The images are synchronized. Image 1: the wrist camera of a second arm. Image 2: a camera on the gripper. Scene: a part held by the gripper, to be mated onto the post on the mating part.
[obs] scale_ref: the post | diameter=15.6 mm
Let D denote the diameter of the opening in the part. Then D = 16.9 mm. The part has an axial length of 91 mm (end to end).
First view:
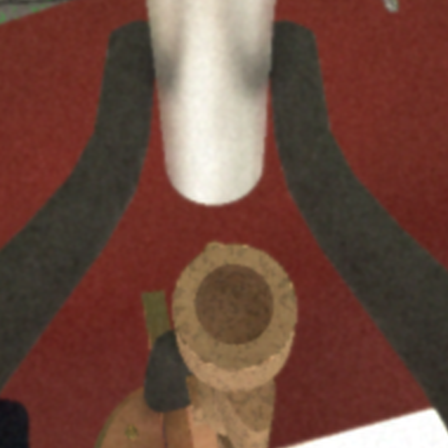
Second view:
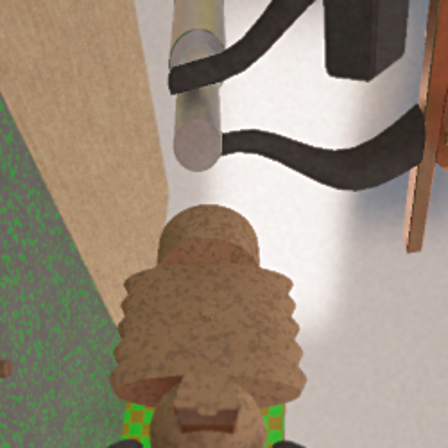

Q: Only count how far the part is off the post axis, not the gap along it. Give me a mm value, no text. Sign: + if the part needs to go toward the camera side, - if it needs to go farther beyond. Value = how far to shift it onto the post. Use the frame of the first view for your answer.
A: -2.1
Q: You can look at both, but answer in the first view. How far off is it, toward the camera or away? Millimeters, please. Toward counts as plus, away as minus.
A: +2.1 mm
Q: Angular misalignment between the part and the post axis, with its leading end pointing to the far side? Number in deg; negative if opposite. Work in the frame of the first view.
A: -1
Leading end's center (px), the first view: (234, 302)
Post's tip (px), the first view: (214, 161)
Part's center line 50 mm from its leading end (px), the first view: (233, 378)
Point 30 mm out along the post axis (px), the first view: (216, 250)
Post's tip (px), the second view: (197, 146)
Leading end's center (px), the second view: (208, 251)
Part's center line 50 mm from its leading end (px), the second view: (207, 405)
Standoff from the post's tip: 0.0484 m
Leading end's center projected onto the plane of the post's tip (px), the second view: (207, 156)
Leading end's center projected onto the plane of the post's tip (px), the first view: (237, 172)
